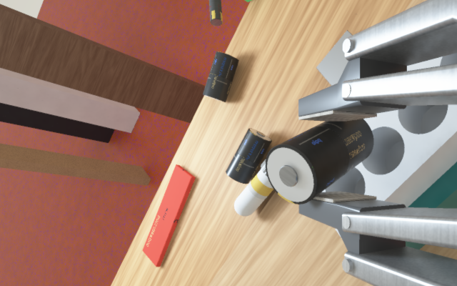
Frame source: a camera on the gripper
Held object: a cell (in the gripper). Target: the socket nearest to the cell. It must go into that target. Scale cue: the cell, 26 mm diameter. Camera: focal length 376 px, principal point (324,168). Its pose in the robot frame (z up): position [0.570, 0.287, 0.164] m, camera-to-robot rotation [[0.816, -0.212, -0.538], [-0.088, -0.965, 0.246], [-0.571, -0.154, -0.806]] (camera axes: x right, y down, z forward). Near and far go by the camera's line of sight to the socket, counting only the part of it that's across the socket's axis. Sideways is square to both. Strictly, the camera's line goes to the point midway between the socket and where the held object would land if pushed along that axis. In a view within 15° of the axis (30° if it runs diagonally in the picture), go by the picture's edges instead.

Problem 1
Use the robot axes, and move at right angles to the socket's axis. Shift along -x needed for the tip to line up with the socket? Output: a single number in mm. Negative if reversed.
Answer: -4
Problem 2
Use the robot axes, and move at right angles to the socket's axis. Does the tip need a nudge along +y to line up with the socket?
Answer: No
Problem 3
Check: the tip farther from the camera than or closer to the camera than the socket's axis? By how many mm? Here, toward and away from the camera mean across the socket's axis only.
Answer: Farther, 5 mm
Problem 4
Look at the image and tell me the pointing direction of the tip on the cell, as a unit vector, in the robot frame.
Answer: [0.11, 0.49, -0.86]
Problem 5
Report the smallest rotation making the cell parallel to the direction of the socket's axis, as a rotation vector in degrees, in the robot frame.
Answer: [-29, 7, 0]
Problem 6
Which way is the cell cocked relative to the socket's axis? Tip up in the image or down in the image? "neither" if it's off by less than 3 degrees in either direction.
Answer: Up
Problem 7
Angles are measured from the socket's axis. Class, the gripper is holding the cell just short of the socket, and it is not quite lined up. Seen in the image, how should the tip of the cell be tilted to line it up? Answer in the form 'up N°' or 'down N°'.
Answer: down 28°
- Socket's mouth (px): (381,150)
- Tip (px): (350,137)
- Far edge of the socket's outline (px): (362,142)
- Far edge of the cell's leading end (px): (328,130)
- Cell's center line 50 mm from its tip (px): (289,175)
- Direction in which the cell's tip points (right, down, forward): [0.54, -0.36, 0.76]
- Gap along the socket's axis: 26 mm
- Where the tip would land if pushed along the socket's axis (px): (374,147)
